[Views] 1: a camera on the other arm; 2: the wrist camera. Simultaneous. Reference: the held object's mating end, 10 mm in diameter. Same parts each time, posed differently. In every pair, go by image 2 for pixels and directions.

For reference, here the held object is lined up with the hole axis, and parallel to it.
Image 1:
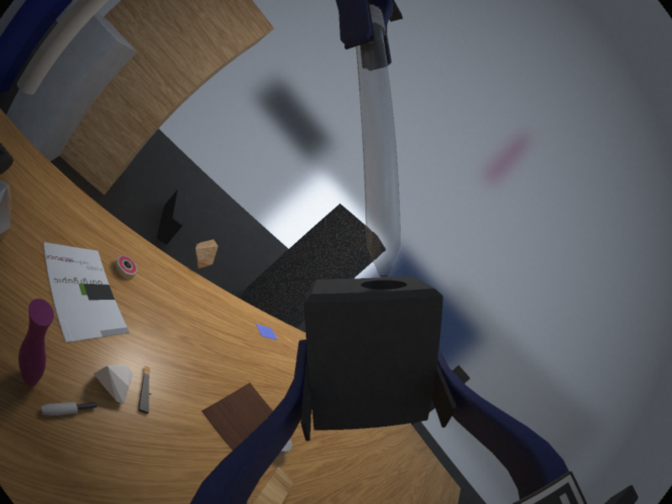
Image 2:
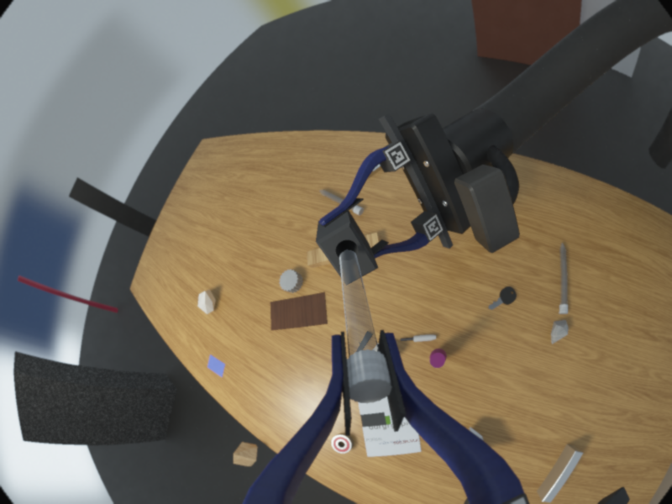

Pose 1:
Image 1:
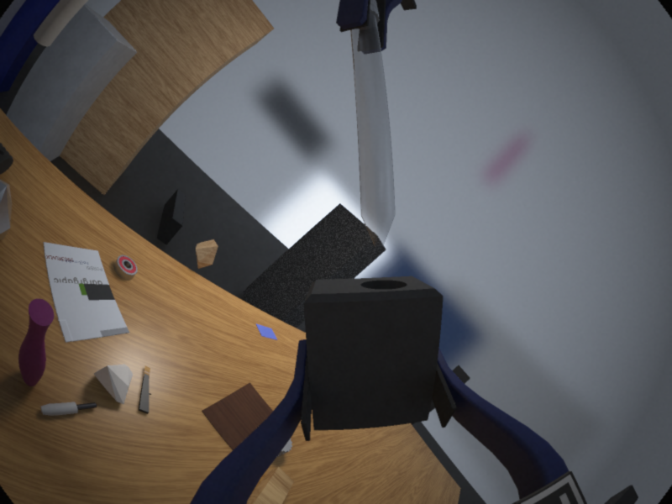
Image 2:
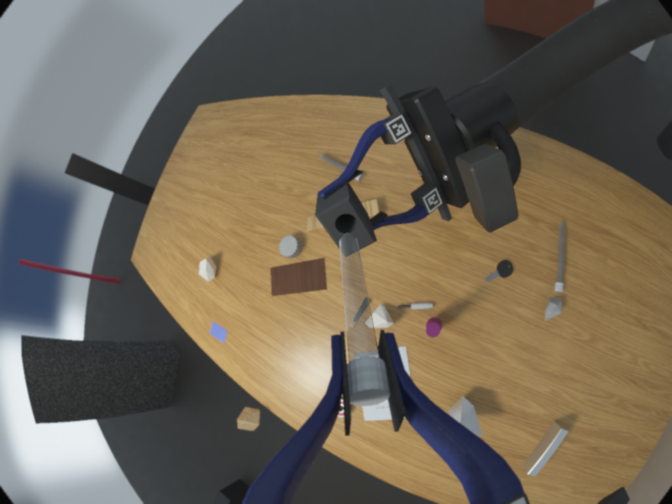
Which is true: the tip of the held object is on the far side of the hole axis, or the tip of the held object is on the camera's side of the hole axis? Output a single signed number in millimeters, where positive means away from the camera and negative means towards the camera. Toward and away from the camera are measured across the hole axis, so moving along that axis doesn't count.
1

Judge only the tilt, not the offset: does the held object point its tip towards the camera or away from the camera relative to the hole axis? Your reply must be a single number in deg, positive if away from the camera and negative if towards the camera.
0

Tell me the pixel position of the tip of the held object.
(347, 234)

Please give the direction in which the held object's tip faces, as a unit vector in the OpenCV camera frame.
[-0.03, -0.54, 0.84]

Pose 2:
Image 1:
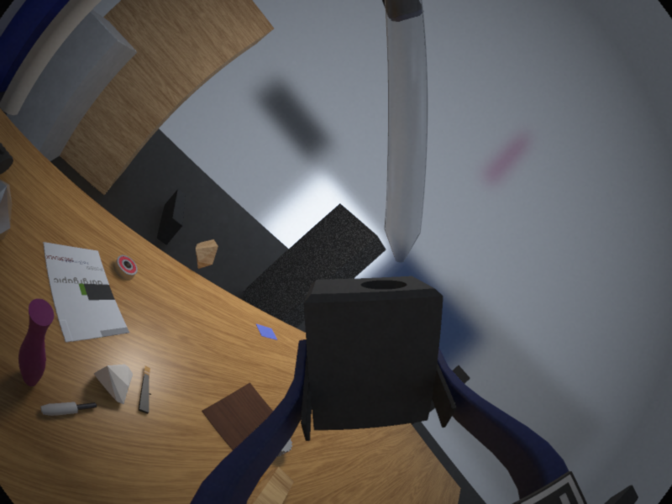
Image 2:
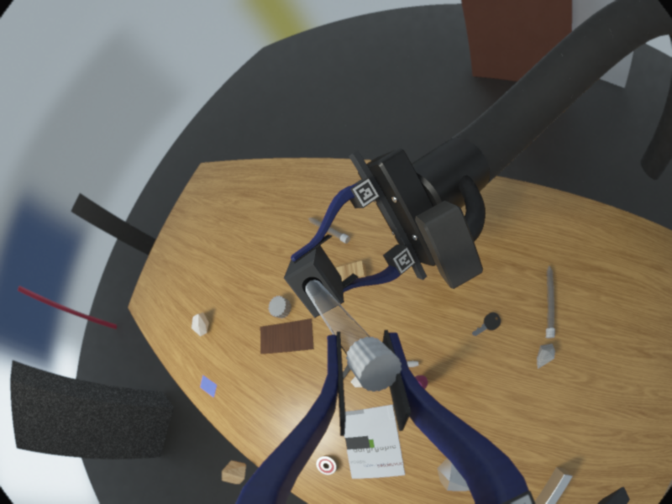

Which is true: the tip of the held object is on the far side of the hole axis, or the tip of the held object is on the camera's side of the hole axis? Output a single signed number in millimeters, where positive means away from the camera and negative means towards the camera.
-5

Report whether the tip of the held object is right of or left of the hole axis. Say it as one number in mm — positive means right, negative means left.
-1

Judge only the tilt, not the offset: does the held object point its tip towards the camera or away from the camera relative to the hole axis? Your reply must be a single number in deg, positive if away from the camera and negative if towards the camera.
13

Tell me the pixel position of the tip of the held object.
(311, 284)

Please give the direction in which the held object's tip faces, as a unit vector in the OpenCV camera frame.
[-0.28, -0.13, 0.95]

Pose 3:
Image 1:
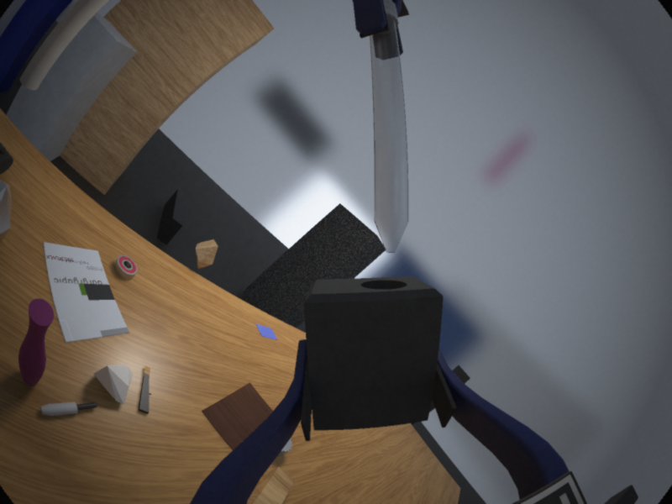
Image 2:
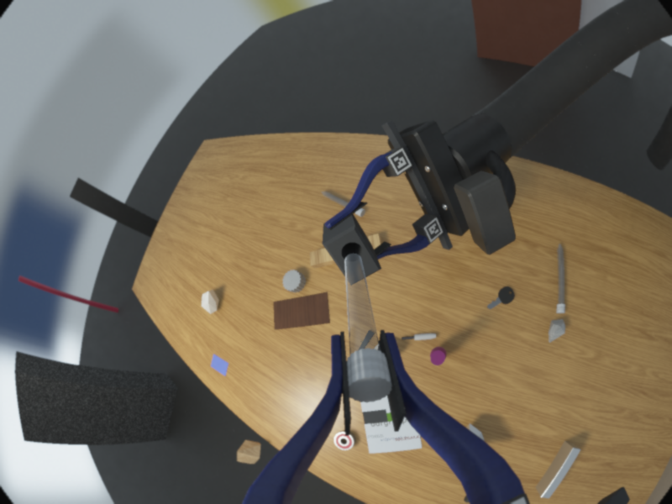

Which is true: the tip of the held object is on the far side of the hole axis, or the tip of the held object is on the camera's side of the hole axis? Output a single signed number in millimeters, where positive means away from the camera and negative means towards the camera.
-2

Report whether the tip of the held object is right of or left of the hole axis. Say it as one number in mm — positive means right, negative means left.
0

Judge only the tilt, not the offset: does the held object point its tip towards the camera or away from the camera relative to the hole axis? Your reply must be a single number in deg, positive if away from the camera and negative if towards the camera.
2

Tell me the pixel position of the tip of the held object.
(352, 255)

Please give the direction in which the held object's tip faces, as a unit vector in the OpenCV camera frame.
[0.01, -0.37, 0.93]

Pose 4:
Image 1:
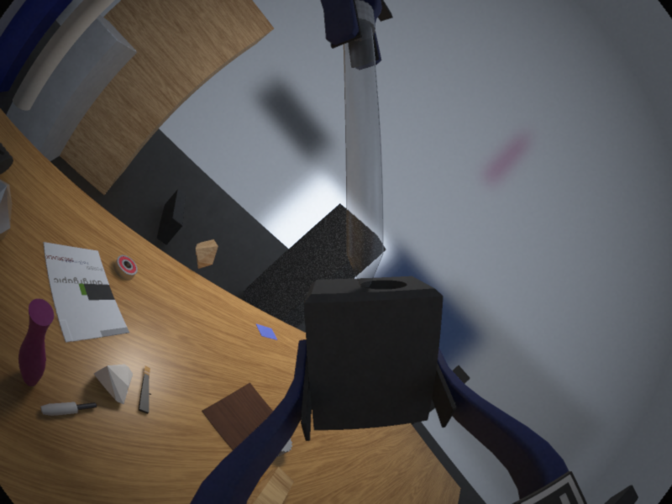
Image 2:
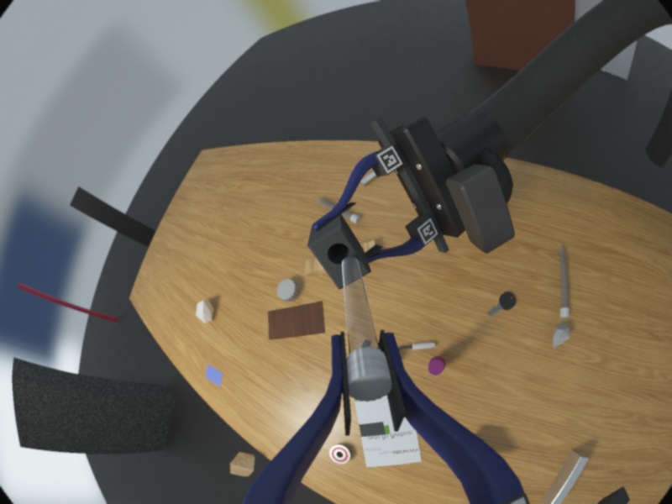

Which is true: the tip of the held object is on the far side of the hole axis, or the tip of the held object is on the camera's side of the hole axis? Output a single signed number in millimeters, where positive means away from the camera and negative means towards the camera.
4

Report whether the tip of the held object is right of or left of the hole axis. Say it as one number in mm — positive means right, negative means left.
6

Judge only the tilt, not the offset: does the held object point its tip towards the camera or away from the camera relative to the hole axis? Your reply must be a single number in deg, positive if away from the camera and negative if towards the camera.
1

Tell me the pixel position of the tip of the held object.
(349, 258)

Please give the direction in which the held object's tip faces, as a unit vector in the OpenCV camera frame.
[-0.01, -0.35, 0.94]
